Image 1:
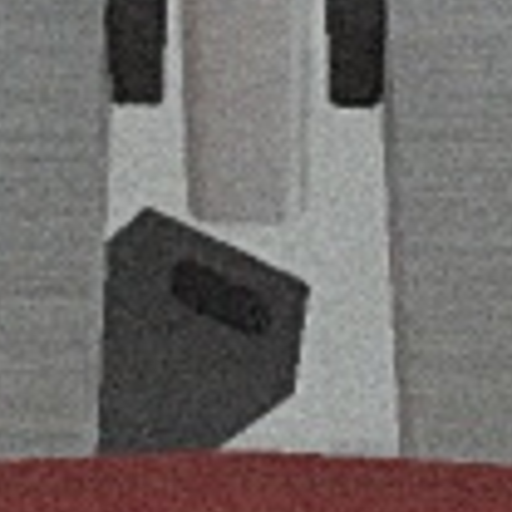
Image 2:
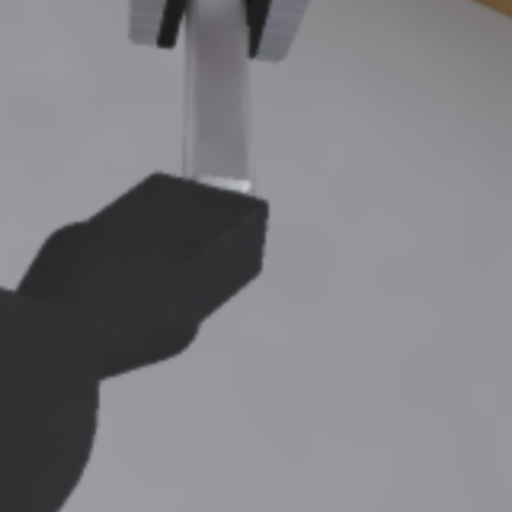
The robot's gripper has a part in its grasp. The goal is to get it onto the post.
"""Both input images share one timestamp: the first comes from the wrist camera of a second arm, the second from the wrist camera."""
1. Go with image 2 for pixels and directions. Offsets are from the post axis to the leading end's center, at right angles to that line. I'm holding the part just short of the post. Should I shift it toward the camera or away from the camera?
I should shift it away from the camera.
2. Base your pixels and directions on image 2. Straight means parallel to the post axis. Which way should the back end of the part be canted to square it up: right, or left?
It should be canted right.
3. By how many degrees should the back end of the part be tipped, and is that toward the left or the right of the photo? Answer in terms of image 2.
29°, toward the right.
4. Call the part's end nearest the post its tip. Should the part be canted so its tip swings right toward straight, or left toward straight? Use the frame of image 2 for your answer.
Left
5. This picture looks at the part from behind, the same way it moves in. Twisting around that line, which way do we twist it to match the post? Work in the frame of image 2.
Clockwise.
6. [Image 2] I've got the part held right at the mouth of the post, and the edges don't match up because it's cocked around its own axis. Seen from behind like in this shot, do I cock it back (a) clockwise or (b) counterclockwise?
a
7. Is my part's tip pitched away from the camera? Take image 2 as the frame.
Yes.
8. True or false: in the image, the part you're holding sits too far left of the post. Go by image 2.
True
